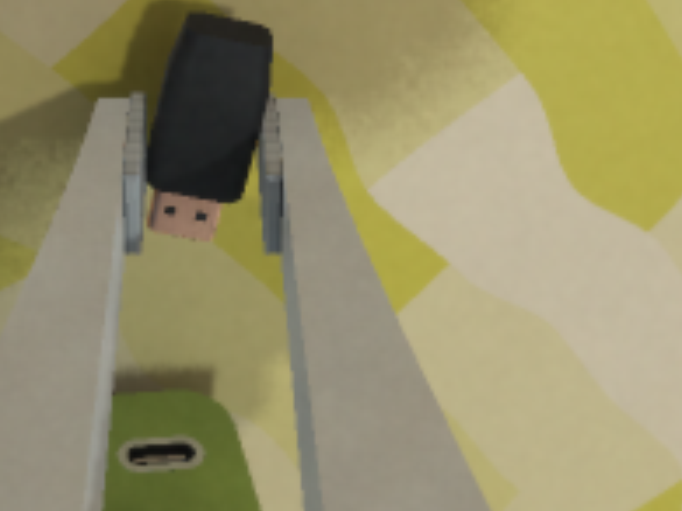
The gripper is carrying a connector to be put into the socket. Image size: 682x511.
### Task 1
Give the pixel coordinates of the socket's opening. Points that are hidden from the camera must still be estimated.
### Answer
(161, 454)
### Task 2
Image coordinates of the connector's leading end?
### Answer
(179, 232)
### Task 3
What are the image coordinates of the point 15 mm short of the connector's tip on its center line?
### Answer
(207, 120)
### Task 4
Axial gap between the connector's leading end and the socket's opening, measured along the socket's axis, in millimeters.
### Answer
33.1 mm
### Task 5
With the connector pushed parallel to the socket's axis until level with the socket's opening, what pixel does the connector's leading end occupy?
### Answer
(154, 445)
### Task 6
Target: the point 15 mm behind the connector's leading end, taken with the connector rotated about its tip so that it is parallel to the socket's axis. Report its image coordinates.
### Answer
(192, 122)
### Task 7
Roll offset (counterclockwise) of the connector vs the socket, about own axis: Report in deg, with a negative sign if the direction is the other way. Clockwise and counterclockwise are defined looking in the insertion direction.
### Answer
-12
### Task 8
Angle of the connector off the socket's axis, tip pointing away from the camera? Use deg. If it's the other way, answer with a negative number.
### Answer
-4
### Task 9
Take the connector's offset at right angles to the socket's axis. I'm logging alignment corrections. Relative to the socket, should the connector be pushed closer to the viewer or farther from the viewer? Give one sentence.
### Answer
It should be pushed closer to the viewer.
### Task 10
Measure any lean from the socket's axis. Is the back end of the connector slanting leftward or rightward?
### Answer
It slants rightward.
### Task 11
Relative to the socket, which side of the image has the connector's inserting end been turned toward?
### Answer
Left
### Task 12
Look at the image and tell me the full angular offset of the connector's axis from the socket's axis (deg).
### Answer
7
